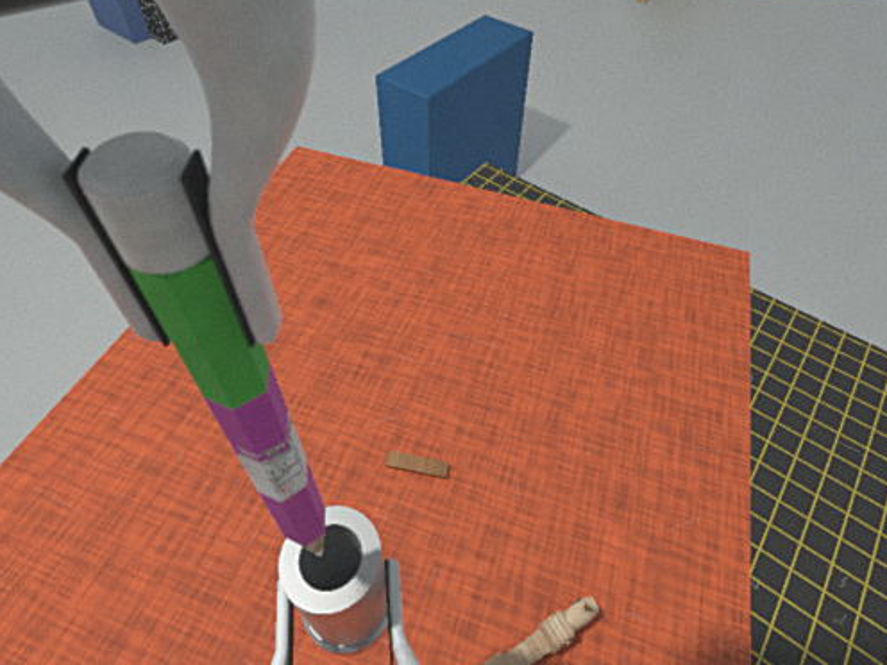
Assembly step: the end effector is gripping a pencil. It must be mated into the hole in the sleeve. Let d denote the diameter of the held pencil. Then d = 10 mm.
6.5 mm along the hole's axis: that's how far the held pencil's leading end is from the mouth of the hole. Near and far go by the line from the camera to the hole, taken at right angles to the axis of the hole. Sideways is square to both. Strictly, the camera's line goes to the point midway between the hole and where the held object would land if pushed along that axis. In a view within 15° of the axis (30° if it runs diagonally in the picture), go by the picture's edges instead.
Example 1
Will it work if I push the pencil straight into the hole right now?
Yes. It's lined up and straight, so push it straight in.
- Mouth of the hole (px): (330, 556)
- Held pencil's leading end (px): (319, 553)
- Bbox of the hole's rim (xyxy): [298, 523, 362, 592]
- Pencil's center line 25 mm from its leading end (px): (302, 517)
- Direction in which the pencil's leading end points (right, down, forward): [-0.03, 0.67, 0.74]
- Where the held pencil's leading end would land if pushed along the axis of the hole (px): (323, 561)
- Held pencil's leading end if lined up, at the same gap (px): (327, 548)
